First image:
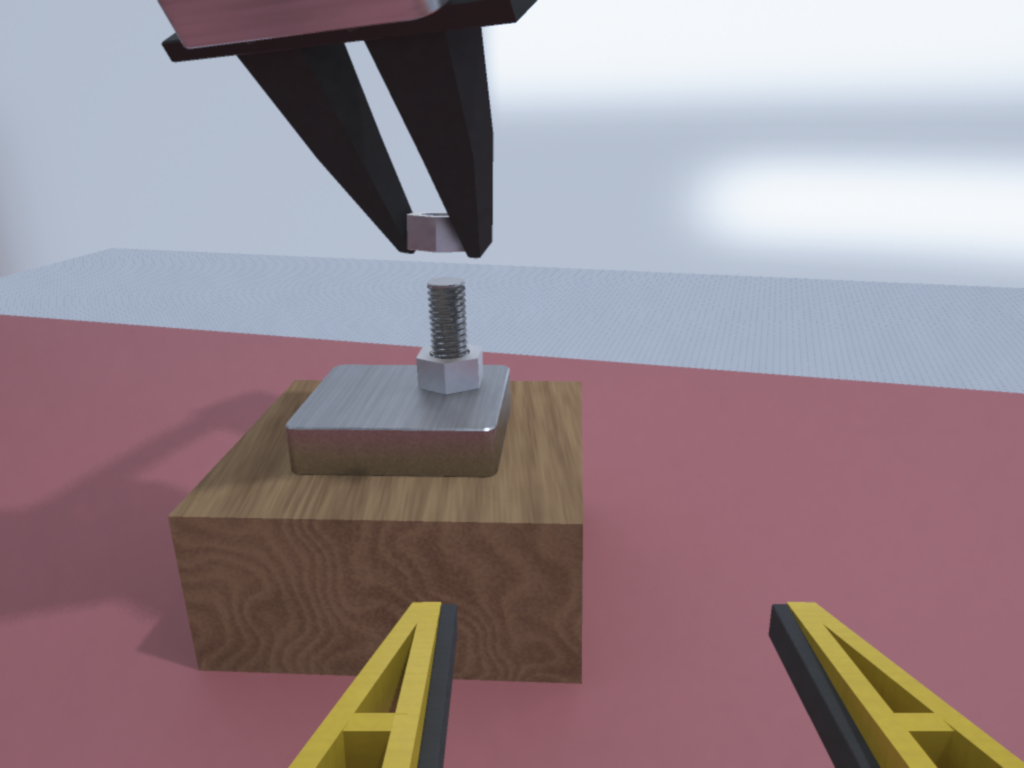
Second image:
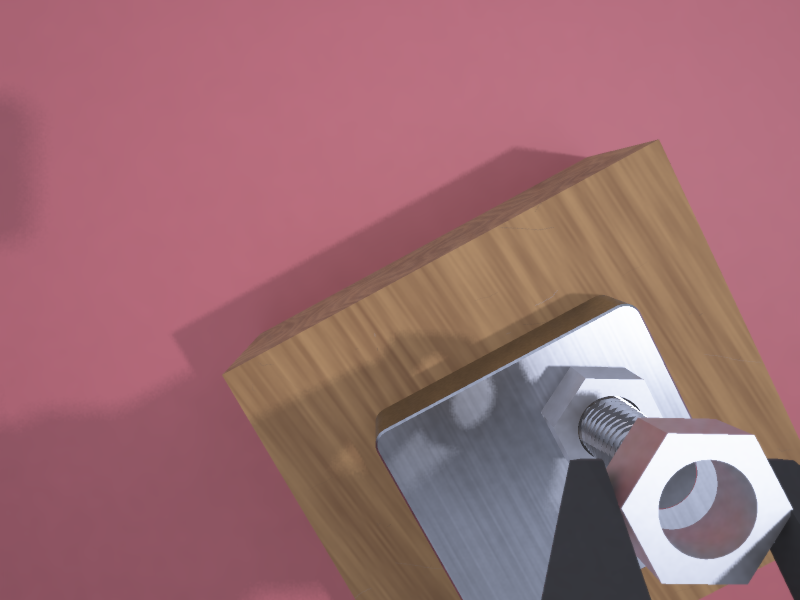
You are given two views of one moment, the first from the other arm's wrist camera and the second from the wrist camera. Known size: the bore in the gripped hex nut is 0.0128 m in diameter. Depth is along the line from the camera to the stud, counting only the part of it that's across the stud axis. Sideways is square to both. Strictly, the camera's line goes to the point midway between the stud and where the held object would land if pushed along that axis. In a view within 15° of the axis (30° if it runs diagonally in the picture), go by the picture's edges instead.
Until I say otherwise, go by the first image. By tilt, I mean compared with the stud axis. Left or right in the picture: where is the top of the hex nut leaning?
Right

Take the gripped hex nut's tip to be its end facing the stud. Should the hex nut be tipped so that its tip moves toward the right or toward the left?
Its tip should move toward the right.

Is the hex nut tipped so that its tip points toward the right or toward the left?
Its tip points toward the left.

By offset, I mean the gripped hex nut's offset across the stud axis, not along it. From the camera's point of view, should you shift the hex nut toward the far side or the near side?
The near side

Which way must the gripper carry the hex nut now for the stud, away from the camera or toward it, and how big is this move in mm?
Toward the camera, 3.5 mm.

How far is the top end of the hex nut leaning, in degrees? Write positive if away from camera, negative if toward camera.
+5°

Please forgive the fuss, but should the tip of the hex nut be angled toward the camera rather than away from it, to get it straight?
No
